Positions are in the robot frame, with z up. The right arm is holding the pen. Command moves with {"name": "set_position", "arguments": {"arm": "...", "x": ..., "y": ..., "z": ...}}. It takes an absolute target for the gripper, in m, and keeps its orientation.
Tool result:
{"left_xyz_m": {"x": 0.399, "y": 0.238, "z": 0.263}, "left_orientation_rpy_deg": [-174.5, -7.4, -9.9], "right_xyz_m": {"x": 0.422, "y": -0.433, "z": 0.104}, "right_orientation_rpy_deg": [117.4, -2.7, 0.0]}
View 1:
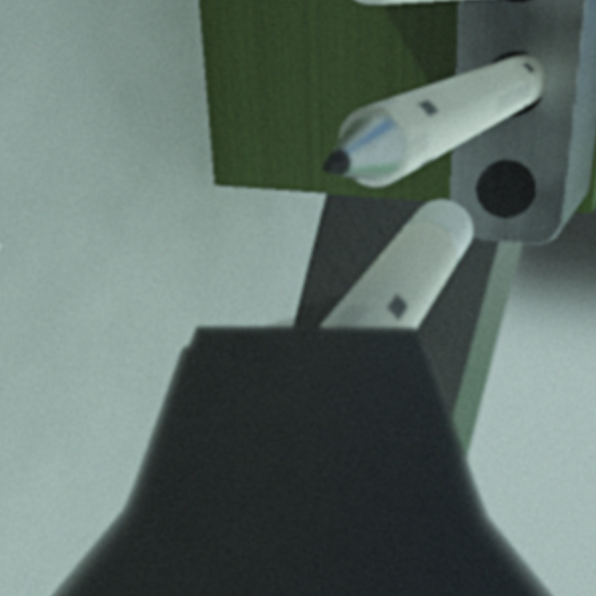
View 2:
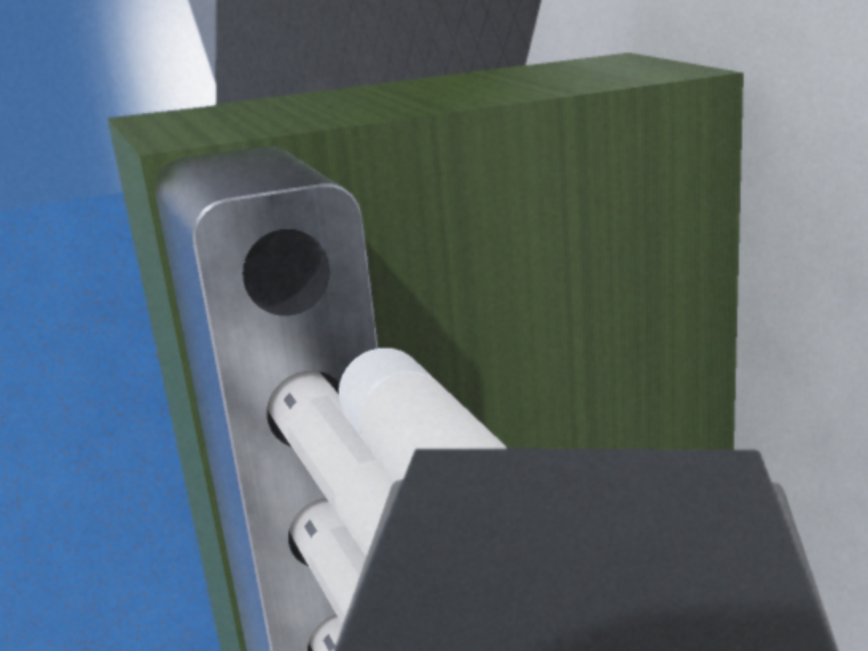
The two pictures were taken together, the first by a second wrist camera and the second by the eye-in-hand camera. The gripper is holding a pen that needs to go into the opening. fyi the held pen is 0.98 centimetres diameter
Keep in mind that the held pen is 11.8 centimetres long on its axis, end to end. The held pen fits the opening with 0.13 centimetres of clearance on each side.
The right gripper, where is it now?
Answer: {"x": 0.422, "y": -0.433, "z": 0.104}
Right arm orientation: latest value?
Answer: [117.4, -2.7, 0.0]
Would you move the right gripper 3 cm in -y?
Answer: {"name": "set_position", "arguments": {"arm": "right", "x": 0.422, "y": -0.463, "z": 0.104}}
